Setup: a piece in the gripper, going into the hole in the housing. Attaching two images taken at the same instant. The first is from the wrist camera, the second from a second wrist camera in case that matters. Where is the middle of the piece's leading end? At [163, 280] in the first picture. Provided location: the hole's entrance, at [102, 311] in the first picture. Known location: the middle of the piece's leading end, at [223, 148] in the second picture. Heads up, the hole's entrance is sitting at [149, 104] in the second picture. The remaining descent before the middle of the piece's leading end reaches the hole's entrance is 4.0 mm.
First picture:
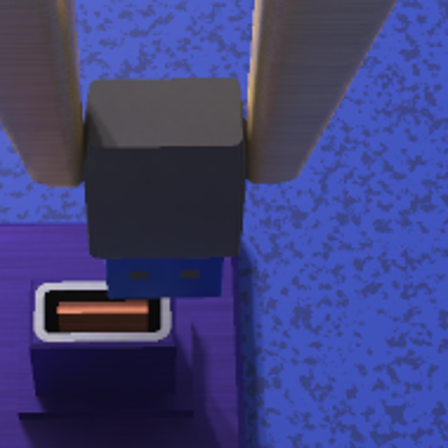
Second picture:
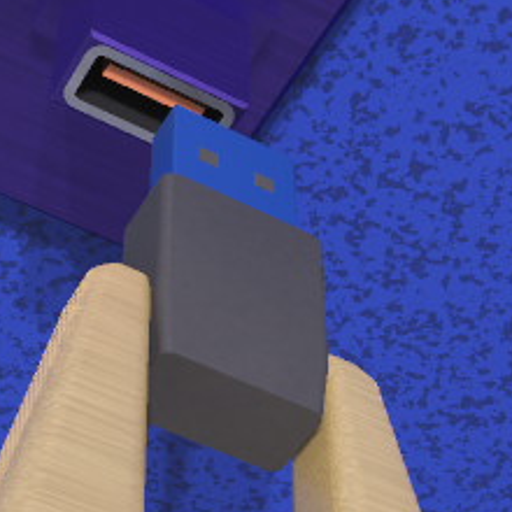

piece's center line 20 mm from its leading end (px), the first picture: [164, 185]
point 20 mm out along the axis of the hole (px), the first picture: [97, 221]
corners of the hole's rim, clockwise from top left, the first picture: [44, 290], [160, 289], [161, 332], [43, 333]
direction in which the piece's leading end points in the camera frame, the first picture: [0.01, 0.48, 0.88]
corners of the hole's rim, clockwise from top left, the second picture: [98, 53], [225, 113], [197, 154], [72, 96]
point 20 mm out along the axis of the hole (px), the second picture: [141, 248]
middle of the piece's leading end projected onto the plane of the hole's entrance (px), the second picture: [223, 122]
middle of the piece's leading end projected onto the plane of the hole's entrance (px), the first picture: [163, 297]
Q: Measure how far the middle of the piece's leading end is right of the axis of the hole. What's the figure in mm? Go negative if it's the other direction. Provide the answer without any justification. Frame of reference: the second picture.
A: 7
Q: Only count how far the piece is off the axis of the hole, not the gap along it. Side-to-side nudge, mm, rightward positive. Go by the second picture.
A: -7 mm
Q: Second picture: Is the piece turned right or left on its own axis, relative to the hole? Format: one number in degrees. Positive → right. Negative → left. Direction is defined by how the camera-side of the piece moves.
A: 0
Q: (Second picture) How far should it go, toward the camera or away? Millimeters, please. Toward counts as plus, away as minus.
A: +2 mm
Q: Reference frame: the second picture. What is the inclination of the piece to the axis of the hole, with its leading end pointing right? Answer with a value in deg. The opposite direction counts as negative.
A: 0
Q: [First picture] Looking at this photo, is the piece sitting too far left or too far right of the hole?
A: It's sitting too far right.
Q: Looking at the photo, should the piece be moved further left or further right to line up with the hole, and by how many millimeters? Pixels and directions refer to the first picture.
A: Further left, 7 mm
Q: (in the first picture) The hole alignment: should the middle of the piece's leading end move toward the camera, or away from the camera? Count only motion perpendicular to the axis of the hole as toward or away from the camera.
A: toward
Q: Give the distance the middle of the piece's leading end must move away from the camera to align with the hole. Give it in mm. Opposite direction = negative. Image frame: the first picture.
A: -2
